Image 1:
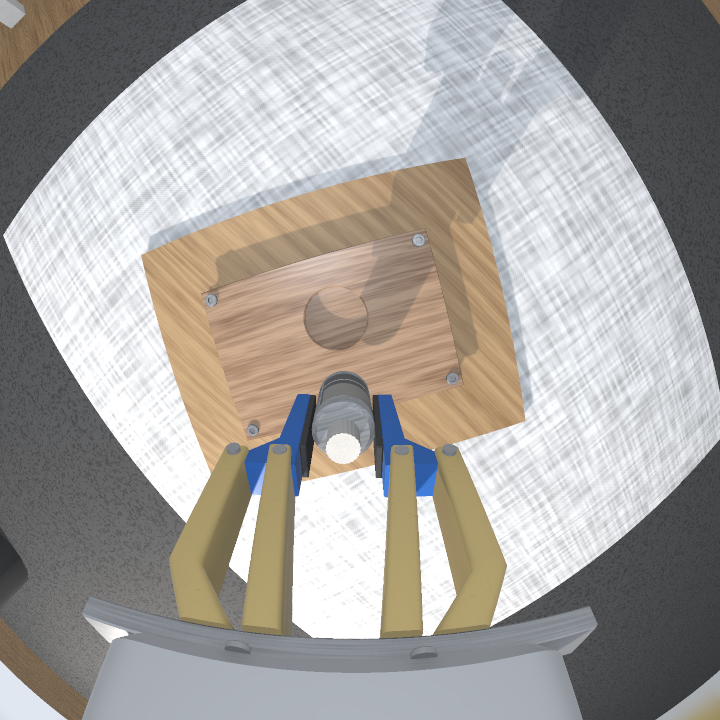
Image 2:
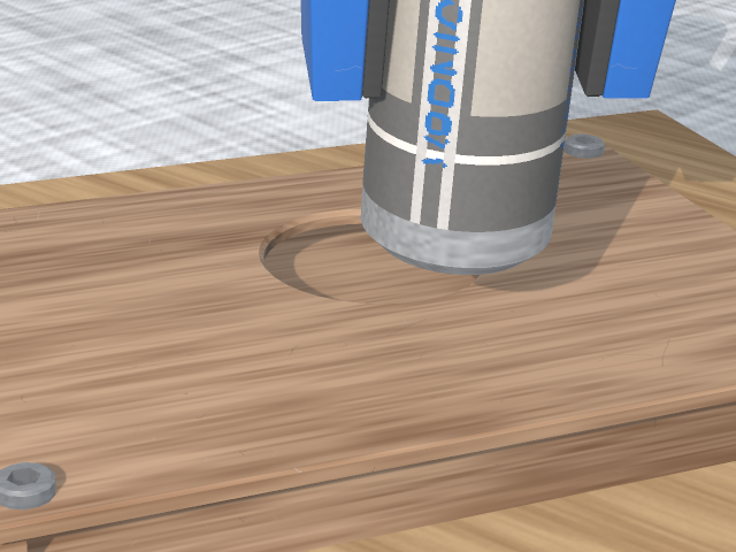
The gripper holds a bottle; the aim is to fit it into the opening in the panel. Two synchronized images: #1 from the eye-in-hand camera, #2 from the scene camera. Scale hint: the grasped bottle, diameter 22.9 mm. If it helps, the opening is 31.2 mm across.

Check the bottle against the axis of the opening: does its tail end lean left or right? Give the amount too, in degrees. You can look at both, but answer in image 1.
1° right
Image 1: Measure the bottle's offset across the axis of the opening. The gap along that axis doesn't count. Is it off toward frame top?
No
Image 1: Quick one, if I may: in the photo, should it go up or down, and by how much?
Up, 34 mm
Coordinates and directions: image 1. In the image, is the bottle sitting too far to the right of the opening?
Yes
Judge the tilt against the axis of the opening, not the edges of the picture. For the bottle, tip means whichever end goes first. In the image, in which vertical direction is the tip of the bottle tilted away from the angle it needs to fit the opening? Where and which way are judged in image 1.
Up
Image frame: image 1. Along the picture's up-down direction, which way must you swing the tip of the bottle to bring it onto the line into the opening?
Downward
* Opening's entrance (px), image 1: (335, 318)
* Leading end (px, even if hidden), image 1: (344, 393)
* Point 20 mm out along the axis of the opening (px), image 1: (333, 321)
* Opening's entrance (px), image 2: (373, 253)
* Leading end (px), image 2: (454, 237)
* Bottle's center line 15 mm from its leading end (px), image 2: (466, 121)
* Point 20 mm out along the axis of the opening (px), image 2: (378, 120)
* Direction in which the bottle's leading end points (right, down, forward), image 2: [-0.07, 0.88, 0.48]
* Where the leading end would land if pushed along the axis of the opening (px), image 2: (446, 364)
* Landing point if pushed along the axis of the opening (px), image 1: (345, 384)
